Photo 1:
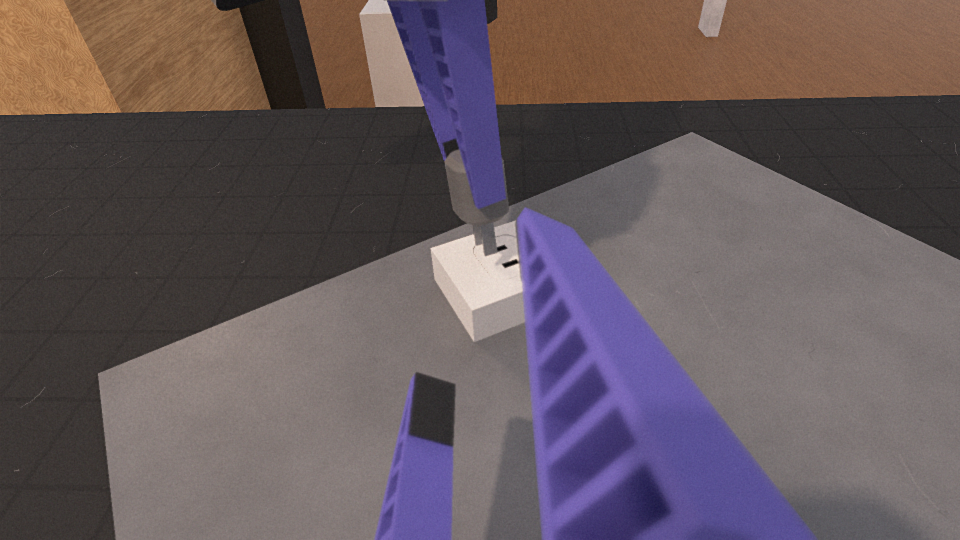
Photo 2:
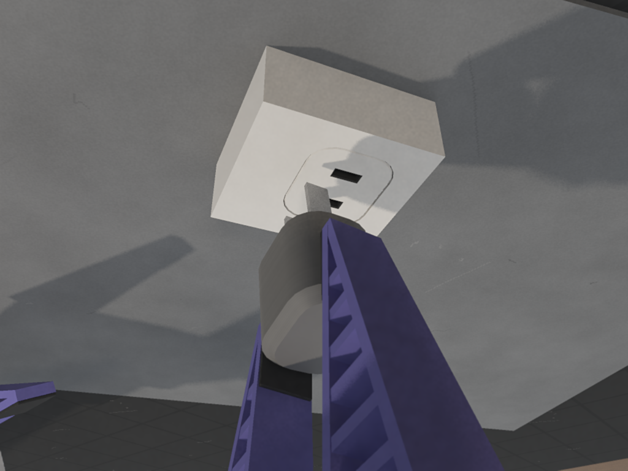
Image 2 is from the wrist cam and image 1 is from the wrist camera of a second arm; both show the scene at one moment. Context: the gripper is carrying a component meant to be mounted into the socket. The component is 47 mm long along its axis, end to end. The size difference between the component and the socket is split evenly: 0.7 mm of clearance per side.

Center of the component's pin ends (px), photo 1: [486, 249]
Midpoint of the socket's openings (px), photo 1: [504, 256]
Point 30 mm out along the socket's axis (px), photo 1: [504, 206]
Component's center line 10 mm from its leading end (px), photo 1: [483, 230]
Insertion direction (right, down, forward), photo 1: [0.04, 0.75, 0.66]
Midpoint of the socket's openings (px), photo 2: [336, 189]
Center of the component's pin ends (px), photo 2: [305, 203]
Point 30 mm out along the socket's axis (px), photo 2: [340, 278]
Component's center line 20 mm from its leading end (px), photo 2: [312, 254]
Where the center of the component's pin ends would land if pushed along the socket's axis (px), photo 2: [305, 180]
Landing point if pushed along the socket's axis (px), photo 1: [486, 262]
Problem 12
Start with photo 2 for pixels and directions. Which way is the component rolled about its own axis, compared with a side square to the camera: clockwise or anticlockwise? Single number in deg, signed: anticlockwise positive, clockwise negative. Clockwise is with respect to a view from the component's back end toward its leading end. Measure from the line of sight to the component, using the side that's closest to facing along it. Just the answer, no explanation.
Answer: -33
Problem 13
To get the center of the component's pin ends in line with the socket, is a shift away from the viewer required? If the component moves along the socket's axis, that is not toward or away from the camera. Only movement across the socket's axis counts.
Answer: Yes
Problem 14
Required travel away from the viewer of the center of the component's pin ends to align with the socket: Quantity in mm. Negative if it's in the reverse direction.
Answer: 4.1
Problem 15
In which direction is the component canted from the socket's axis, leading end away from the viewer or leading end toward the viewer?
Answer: Away
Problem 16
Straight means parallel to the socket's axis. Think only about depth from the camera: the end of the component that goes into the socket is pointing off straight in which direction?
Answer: Away from the camera
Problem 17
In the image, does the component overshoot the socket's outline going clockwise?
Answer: Yes.
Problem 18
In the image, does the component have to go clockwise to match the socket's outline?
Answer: No.
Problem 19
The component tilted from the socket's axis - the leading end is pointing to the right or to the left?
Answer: Left
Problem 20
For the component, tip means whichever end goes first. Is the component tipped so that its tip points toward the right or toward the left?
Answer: Its tip points toward the left.
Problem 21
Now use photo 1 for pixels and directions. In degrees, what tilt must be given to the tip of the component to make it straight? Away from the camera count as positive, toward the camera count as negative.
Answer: +12°
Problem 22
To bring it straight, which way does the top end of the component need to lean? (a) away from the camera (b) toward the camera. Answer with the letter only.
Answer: b
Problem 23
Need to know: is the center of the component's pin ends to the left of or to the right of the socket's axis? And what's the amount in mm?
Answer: Left, 8.9 mm
